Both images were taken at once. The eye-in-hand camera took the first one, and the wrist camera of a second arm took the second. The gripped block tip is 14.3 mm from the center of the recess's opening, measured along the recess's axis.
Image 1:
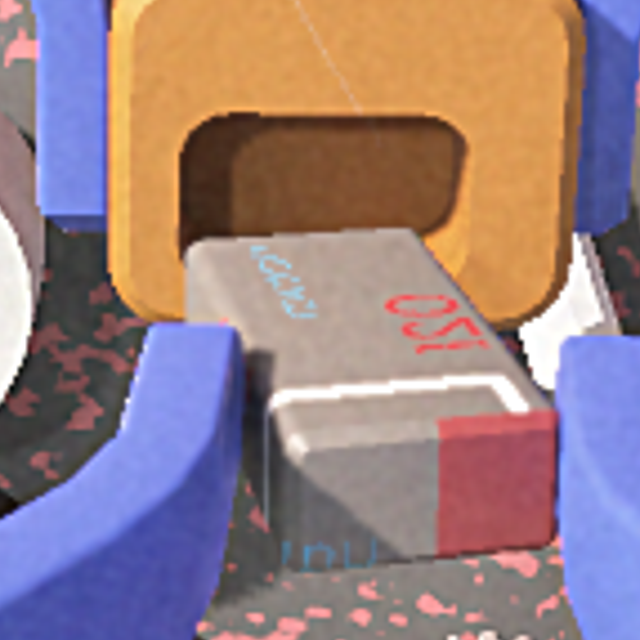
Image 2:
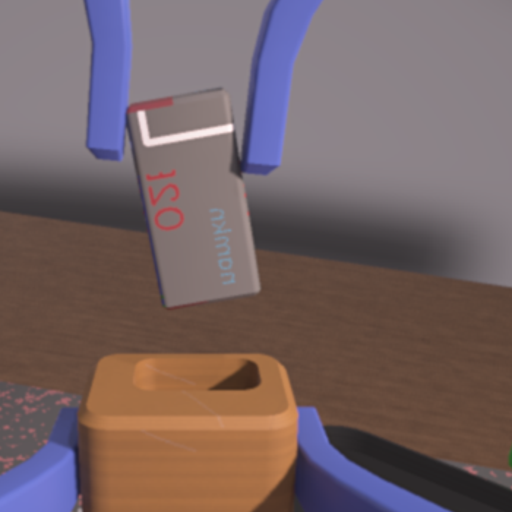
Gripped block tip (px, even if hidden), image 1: [300, 290]
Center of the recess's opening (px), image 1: [325, 204]
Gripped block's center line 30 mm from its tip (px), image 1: [406, 459]
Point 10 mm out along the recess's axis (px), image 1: [332, 247]
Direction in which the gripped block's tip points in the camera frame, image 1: [-0.27, -0.28, 0.92]
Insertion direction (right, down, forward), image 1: [-0.10, -0.28, 0.95]
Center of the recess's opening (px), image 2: [196, 373]
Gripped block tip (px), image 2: [211, 296]
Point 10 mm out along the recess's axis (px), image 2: [197, 322]
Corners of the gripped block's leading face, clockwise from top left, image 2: [168, 297], [252, 282], [256, 295], [167, 310]
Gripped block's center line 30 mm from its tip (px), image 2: [181, 130]
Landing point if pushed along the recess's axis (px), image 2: [210, 369]
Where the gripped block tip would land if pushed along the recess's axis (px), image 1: [292, 225]

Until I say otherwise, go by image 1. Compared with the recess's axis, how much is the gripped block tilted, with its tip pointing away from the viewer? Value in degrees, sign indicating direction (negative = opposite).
-1

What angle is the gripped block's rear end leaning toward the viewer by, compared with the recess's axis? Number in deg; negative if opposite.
-1

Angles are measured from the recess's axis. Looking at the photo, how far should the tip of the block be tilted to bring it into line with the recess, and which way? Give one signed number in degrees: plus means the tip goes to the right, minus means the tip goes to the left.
10°

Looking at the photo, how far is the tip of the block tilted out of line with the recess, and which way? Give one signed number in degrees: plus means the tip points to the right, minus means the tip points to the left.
-10°

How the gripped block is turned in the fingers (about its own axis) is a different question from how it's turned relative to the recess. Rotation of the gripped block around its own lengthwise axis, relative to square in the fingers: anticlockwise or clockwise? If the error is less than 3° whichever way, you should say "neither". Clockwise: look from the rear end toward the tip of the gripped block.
neither

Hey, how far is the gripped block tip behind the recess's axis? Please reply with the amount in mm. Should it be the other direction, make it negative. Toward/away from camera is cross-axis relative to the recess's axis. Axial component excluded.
1.3

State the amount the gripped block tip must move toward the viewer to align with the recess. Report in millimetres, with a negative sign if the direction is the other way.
1.3

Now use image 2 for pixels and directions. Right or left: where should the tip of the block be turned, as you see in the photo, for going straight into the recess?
left

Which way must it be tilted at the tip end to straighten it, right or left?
left

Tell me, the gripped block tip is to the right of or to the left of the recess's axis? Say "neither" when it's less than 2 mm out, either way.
Right

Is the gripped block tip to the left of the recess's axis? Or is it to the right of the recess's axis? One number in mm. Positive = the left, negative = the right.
-2.5
